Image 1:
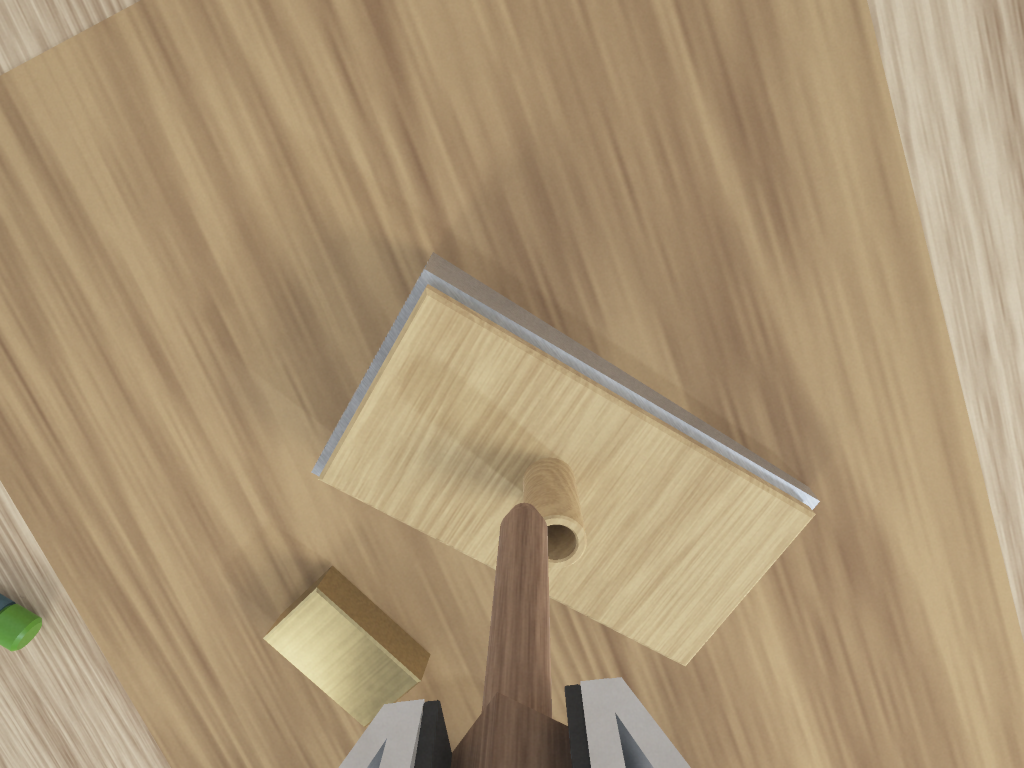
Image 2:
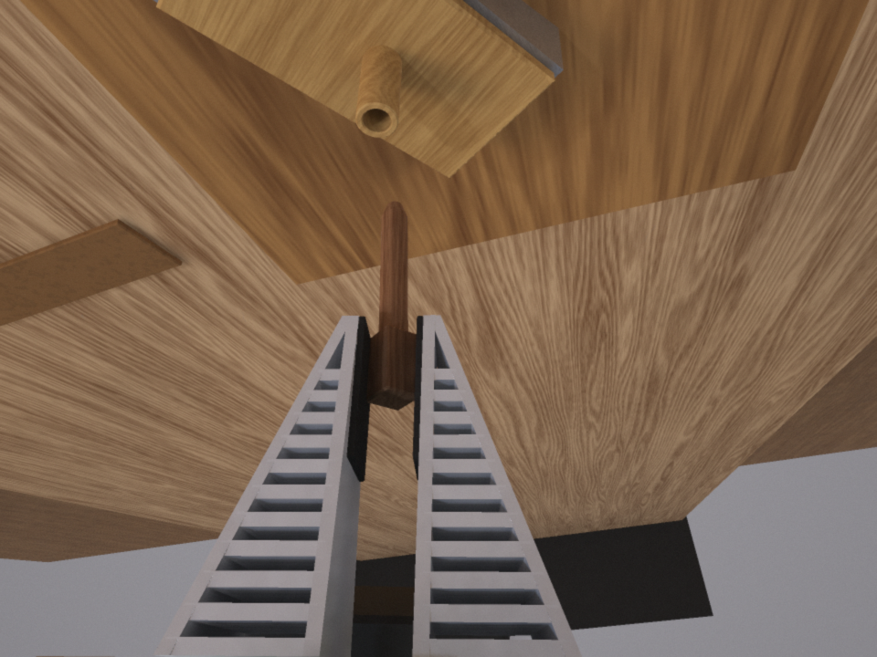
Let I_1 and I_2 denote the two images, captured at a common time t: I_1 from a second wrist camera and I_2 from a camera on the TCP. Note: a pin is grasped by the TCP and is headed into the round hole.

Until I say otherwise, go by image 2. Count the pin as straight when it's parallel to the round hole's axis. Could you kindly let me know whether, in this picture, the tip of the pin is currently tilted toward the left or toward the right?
The tip is tilted toward the left.
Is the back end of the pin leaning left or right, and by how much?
Right, 2°
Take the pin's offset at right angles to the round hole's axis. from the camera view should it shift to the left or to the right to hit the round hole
to the left
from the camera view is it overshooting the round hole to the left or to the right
to the right
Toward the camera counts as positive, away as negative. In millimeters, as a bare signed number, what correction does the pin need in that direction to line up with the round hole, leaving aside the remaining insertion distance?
14.4
